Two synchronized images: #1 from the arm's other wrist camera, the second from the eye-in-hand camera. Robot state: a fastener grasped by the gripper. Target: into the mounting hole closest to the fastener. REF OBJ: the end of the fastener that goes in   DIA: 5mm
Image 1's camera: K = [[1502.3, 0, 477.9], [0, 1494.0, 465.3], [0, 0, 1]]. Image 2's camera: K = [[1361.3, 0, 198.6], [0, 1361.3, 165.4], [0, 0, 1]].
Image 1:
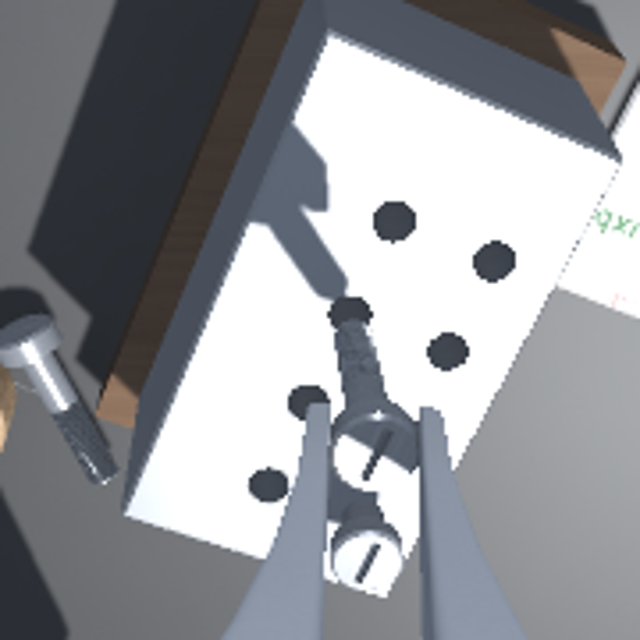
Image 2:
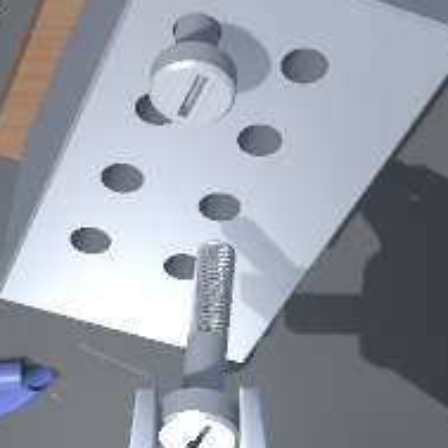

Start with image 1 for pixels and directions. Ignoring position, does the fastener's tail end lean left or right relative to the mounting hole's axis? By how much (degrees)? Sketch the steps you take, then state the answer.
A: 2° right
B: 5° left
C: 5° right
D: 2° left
Leading end at (353, 337)
20 mm back along its center line: (369, 420)
If it were straight, that would be at (362, 420)
The difference has a component of 7.2 px right
At about 9.39 px/mm, that's 7.2 / 9.39 = 0.8 mm
Its tail end leans asin(0.8 / 20) = 2° that way, so its leading end points left
Answer: A
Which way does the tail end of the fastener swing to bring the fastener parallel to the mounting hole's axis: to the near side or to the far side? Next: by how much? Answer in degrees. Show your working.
If it were straight, the fastener would be seen about 26° from end-on
It's seen about 27° from end-on
Its tail end leans 27 - 26 = 1° to the far side, so its leading end points to the near side
Answer: Near side, 1°
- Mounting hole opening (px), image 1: (350, 315)
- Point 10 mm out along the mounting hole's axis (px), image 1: (353, 351)
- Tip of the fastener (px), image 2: (216, 252)
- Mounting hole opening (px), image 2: (219, 207)
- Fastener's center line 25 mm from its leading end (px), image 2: (199, 421)
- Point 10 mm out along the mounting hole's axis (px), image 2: (216, 267)
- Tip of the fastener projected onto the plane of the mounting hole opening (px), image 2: (218, 209)
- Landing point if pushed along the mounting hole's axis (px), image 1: (351, 311)
